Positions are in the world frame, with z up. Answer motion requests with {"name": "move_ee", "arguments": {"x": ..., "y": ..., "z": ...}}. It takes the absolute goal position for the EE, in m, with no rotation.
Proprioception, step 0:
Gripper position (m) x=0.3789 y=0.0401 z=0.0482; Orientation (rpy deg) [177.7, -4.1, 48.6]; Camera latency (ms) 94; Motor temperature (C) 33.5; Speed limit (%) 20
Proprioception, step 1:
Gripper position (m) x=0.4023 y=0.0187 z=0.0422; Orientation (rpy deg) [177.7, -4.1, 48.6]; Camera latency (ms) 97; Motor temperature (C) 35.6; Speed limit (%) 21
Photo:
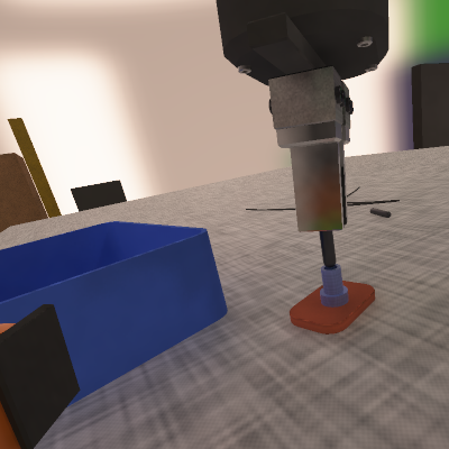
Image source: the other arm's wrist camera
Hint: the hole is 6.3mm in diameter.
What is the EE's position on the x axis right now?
0.4023

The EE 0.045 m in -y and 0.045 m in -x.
{"name": "move_ee", "arguments": {"x": 0.3573, "y": -0.0263, "z": 0.0422}}

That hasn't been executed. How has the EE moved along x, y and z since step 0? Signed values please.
x=0.0234 y=-0.0214 z=-0.0060

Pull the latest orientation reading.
[177.7, -4.1, 48.6]
